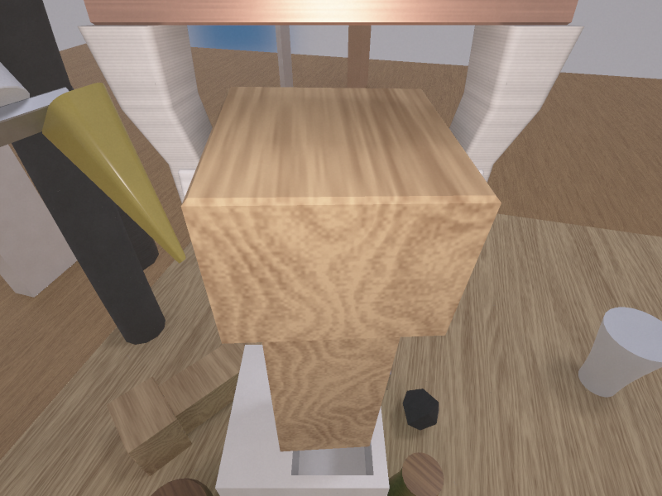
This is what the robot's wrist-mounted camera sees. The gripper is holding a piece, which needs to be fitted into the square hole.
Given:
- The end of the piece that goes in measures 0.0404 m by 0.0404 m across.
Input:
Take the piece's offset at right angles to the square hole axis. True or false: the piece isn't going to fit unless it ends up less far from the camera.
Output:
True
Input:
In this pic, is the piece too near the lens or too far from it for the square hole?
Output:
Too far
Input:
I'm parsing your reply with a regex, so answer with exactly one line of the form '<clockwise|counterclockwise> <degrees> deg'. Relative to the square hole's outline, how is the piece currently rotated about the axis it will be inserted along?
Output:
counterclockwise 4 deg
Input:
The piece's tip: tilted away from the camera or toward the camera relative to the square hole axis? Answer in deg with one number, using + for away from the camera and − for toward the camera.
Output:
2
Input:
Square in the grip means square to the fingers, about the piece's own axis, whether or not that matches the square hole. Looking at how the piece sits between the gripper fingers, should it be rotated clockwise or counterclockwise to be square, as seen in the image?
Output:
Clockwise
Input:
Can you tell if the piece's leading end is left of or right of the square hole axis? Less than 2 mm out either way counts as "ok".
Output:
left
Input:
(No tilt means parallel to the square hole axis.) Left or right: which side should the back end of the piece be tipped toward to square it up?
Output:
Left
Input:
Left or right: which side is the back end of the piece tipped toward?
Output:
Right
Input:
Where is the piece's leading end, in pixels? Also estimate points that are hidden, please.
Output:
(322, 405)
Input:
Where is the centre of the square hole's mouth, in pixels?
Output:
(332, 432)
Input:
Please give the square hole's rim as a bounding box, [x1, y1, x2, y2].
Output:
[291, 395, 373, 475]
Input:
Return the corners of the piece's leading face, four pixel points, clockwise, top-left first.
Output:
(285, 372), (356, 369), (366, 444), (283, 449)
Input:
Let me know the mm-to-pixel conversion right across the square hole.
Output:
1.9
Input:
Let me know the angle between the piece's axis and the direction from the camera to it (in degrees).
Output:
24°
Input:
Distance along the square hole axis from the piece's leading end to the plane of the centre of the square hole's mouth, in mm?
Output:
25.9 mm
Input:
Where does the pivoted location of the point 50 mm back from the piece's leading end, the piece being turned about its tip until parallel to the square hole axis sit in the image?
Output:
(321, 347)
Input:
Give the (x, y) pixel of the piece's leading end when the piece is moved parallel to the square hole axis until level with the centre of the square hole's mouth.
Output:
(323, 428)
